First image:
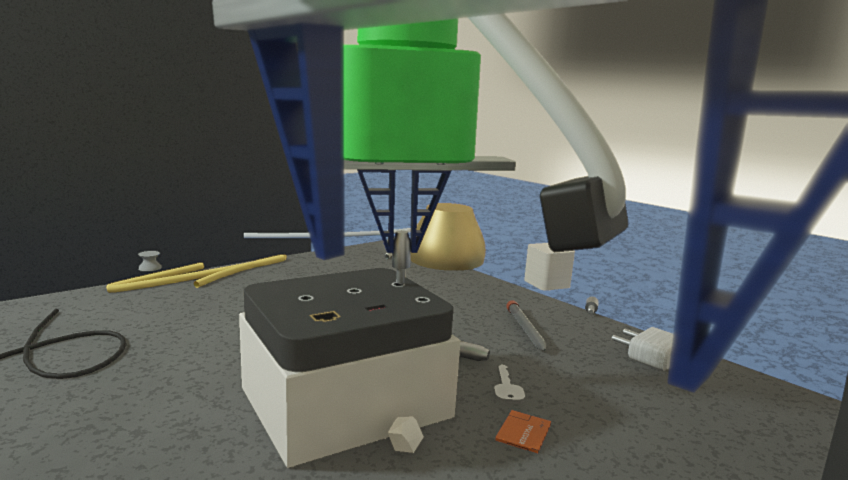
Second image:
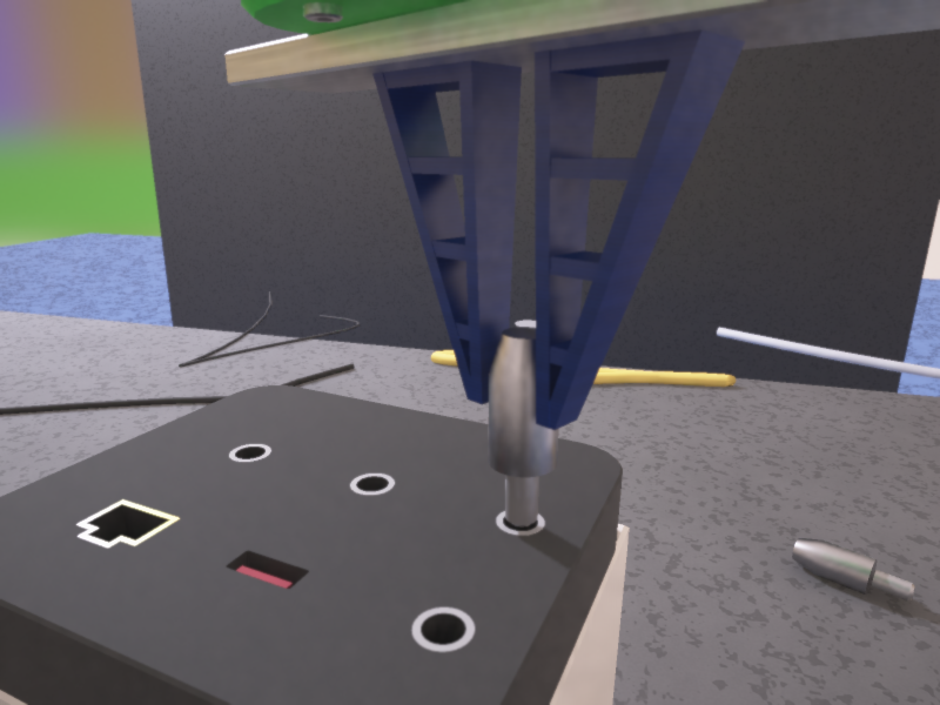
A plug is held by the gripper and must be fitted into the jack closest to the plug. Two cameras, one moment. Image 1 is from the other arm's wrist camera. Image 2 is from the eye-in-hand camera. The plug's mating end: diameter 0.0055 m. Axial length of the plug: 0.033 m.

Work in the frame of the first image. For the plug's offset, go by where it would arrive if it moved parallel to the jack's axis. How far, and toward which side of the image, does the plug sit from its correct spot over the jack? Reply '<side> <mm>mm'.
right 1.4mm

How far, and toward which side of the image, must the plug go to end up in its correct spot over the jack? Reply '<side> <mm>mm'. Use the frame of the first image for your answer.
left 1.4mm

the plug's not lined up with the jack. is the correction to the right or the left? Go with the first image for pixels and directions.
to the left

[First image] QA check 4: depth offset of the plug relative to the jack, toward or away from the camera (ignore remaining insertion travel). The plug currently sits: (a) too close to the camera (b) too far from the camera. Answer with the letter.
a

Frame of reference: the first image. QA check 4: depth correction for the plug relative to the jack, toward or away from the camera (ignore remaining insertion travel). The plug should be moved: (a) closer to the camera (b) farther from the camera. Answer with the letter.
b
